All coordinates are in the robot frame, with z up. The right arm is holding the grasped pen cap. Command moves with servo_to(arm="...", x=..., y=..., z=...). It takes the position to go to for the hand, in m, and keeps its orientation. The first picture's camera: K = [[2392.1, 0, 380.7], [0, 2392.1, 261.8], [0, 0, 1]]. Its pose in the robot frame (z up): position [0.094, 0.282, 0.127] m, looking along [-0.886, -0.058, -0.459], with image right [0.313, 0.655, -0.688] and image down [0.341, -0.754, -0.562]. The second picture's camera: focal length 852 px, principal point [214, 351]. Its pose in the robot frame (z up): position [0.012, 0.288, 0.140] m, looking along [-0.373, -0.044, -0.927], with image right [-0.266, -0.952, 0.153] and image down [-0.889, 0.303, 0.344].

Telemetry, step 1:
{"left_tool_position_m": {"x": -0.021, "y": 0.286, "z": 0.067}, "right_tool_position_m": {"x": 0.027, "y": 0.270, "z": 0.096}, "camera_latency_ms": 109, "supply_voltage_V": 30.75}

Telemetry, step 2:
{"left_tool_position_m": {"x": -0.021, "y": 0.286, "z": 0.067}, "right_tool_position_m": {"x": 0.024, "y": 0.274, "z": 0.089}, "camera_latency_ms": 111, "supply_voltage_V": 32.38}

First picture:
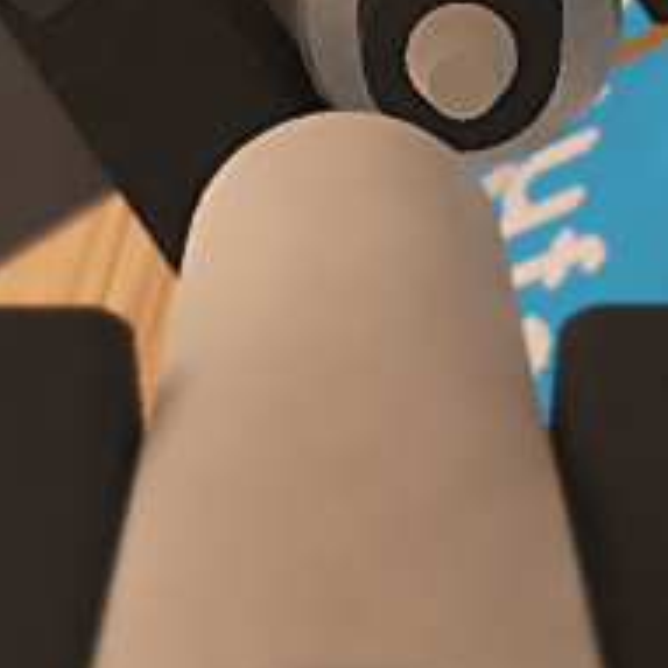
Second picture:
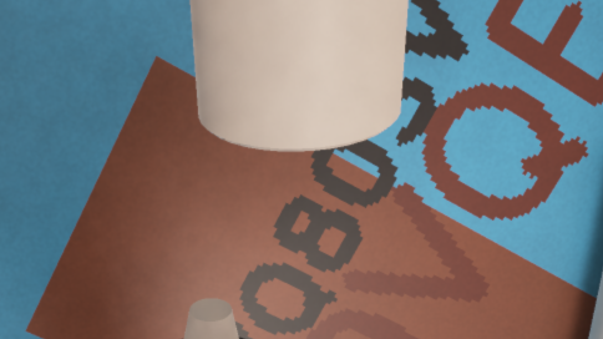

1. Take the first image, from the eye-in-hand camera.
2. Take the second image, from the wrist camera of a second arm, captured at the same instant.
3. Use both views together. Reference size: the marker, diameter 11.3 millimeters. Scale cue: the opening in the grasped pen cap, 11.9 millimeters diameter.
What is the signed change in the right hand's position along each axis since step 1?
{"x": -0.003, "y": 0.004, "z": -0.007}
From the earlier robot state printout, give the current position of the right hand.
{"x": 0.024, "y": 0.274, "z": 0.089}
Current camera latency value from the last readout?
111 ms
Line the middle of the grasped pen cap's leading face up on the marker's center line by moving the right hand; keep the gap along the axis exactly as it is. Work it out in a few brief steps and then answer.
Now at {"x": 0.024, "y": 0.274, "z": 0.089}
Move by {"x": 0.002, "y": 0.006, "z": -0.001}
x: 0.024 + 0.002 = 0.026
y: 0.274 + 0.006 = 0.280
z: 0.089 - 0.001 = 0.088
=> servo_to(arm="right", x=0.026, y=0.280, z=0.088)
